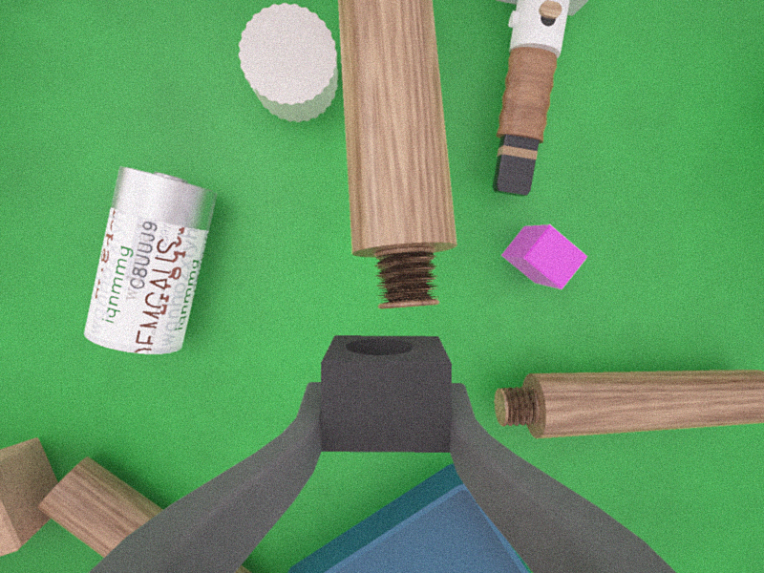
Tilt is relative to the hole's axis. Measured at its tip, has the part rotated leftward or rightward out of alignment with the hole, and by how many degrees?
Rightward, 5°

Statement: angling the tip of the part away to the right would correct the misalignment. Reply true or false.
false

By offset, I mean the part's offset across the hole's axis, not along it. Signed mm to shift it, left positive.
7 mm

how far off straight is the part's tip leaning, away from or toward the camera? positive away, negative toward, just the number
-9°
